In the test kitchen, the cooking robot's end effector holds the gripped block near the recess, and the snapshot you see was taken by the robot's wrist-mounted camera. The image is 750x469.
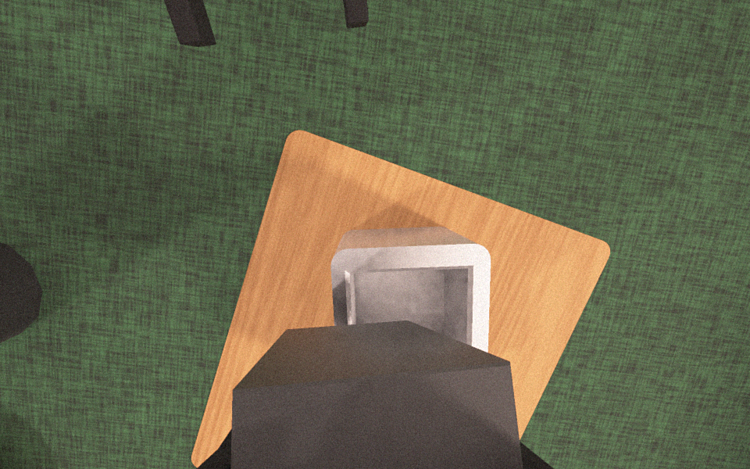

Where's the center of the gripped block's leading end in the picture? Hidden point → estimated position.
(351, 389)
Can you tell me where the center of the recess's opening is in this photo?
(410, 328)
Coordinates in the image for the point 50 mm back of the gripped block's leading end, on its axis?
(368, 451)
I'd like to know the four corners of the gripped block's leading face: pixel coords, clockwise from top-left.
(287, 330), (406, 321), (414, 447), (289, 466)
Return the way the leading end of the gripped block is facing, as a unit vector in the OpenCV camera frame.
[-0.15, 0.17, 0.97]
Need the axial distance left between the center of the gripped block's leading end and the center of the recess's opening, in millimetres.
22.0 mm
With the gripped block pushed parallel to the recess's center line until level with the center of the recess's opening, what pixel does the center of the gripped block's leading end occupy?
(353, 359)
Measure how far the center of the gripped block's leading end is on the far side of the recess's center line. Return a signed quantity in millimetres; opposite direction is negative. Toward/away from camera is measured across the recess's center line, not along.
13.4
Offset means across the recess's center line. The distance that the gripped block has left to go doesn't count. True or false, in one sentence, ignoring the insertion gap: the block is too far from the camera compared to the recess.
True, it is too far from the camera.
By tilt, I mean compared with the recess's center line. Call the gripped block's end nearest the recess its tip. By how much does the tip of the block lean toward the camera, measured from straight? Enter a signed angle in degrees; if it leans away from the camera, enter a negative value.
-18°
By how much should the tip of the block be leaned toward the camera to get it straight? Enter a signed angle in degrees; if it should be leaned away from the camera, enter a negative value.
18°
